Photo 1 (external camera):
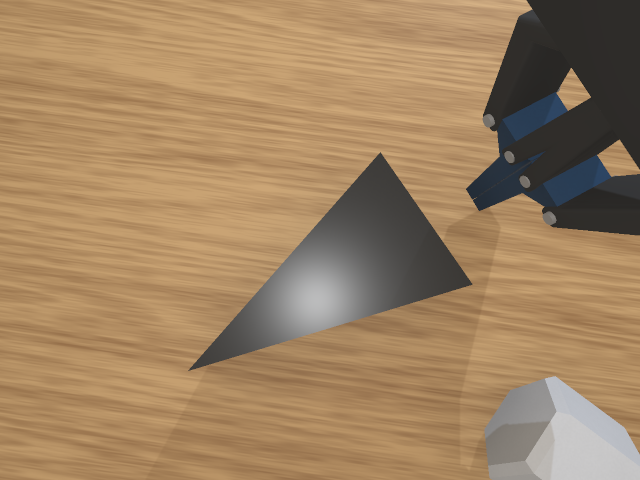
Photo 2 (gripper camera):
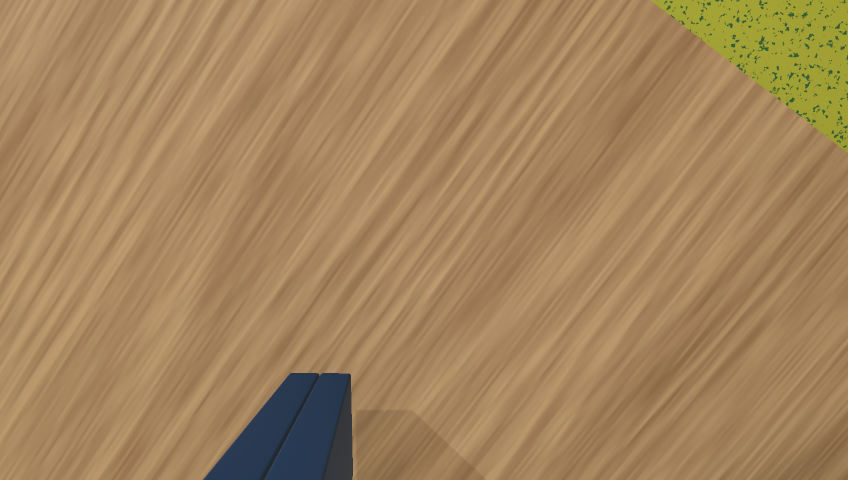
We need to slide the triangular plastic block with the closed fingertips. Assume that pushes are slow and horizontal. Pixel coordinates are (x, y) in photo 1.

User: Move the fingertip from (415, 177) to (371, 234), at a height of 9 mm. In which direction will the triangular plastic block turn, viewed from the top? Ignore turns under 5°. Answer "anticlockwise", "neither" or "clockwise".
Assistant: neither
